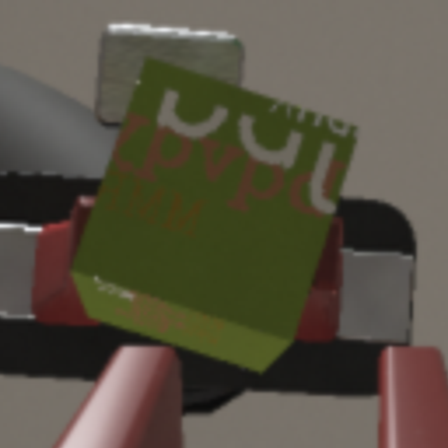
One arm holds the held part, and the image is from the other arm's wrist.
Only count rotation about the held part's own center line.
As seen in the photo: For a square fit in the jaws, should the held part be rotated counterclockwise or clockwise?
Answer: Counterclockwise
